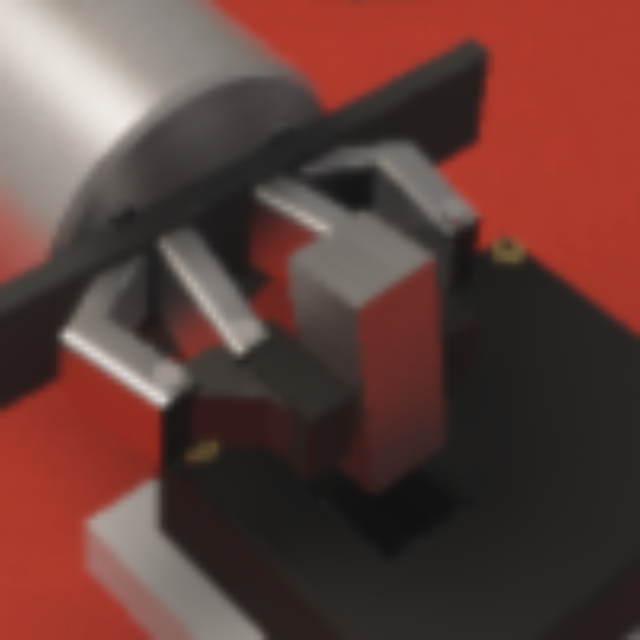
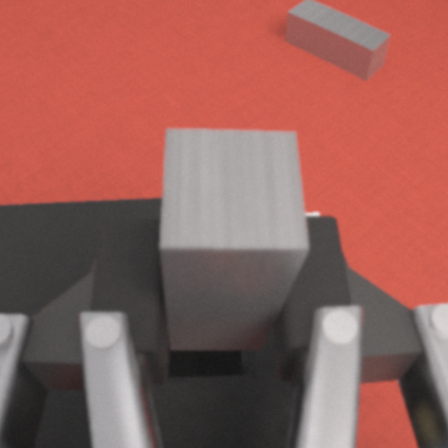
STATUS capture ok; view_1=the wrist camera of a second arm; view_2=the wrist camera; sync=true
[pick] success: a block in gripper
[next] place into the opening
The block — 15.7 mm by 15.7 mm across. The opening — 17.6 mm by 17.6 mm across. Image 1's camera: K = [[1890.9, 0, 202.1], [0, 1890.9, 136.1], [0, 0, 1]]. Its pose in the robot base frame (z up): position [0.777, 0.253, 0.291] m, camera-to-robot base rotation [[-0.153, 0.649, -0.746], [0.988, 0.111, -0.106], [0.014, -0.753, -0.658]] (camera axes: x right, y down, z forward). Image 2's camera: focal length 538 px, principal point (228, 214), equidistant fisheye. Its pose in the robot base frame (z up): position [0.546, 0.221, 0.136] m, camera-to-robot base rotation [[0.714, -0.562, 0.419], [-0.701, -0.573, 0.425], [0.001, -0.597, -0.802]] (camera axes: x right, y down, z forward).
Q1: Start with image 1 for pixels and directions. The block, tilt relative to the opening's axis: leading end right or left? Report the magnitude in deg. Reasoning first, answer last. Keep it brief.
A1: Leading end at (377, 443)
30 mm back along its center line: (365, 310)
If it were straight, that would be at (392, 317)
The difference has a component of 27.6 px left
At about 6.54 px/mm, that's 27.6 / 6.54 = 4.2 mm
Its back end leans asin(4.2 / 30) = 8° that way, so its leading end points right
So: 8° right
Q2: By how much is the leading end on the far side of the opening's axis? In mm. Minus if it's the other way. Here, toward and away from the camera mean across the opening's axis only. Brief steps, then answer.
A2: Image 1: leading end at (377, 443), opening at (389, 491)
Image 2: leading end at (215, 308), opening at (201, 333)
Let g be the gap along the axis, d the offset away from image 1's camera, and s the offset to the right in image 1
s ≈ -3.0 mm
In image 1 it looks 7.4 mm out along the axis: 0.62 g + 0.78 d + 0.01 s = 7.4
In image 2 it looks 4.2 mm out along the axis: 0.41 g - 0.55 d + 0.73 s = 4.2
Solving: g = 13.7 mm, d = -1.4 mm
So: -1.4
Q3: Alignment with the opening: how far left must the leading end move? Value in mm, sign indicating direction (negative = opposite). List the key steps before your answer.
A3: Leading end at (377, 443), opening at (389, 491)
Gap along the axis ≈ 13.6 mm
Pushed straight in, it lands at (371, 496)
Its miss has a component of 17.7 px left
Scale that way ≈ 5.97 px/mm
Offset = 17.7 / 5.97 = 3.0 mm
So: -3.0
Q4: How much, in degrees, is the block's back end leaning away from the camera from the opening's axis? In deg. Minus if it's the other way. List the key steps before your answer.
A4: If it were straight, the block would be seen about 40° from end-on
It's seen about 43° from end-on
Its back end leans 43 - 40 = 3° farther from the camera, so its leading end points closer to the camera
So: 3
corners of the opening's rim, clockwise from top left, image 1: (316, 485), (391, 435), (463, 498), (388, 552)
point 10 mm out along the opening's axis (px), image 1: (394, 453)
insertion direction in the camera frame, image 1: [-0.01, 0.75, 0.66]
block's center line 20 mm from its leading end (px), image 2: (221, 262)
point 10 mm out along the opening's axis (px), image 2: (199, 311)
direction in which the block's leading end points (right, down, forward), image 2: [-0.07, 0.49, 0.87]
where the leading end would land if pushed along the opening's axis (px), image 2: (216, 338)
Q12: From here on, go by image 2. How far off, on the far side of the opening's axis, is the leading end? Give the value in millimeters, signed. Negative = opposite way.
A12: -1.4
